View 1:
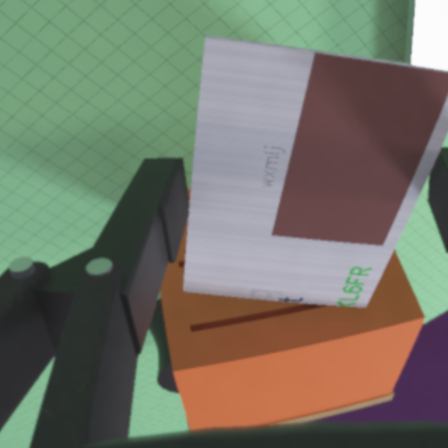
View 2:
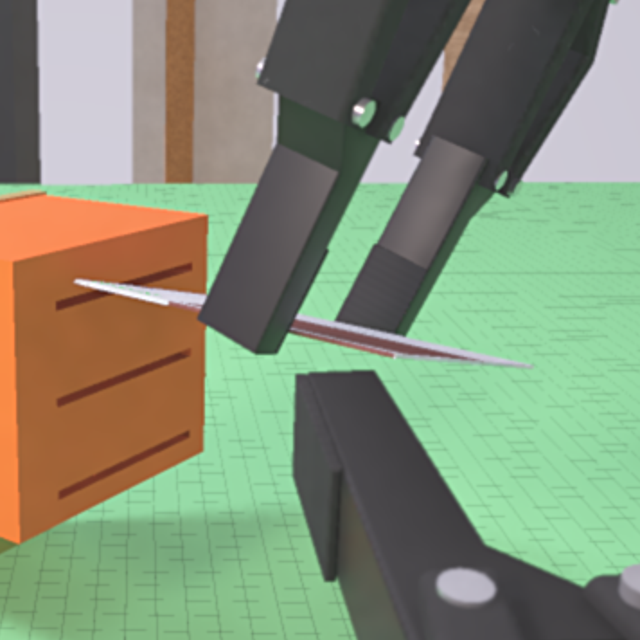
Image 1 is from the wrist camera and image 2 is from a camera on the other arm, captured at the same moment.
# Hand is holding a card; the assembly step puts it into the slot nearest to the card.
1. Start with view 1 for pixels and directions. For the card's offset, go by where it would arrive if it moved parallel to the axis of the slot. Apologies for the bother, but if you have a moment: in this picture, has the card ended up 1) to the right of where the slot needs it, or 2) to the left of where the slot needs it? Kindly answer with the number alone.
2

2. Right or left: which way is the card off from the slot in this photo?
It's off to the left.

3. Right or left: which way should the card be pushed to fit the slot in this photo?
It should be pushed to the right.

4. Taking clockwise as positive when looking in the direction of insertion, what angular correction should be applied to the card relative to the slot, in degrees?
-14°

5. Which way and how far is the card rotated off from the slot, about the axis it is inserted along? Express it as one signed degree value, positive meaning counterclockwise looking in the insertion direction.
-14°

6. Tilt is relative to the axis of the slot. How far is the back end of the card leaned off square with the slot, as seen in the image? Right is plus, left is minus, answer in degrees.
8°

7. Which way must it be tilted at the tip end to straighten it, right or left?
right

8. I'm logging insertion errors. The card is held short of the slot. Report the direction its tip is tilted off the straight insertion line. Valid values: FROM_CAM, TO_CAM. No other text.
TO_CAM

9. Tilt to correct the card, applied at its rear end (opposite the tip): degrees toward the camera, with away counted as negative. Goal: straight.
2°
